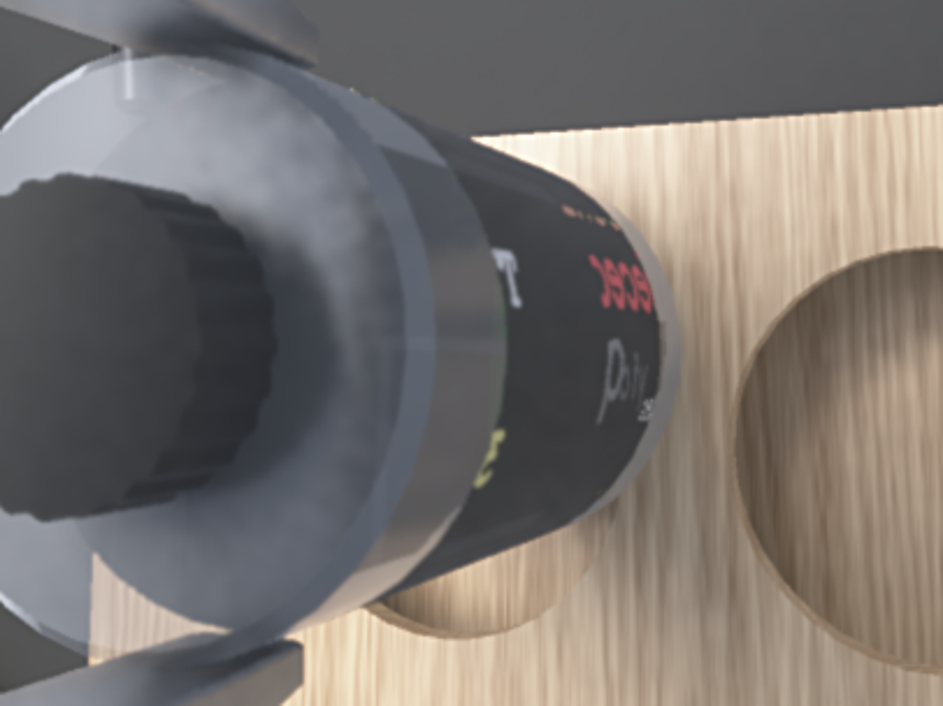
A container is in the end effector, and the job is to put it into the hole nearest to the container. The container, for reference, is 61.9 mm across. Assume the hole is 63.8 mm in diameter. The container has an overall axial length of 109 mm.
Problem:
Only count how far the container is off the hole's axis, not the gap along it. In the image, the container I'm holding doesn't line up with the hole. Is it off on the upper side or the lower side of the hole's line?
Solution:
upper
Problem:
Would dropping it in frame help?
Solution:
Yes
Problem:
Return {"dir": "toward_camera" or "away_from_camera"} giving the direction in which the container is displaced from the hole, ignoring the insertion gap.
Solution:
{"dir": "toward_camera"}
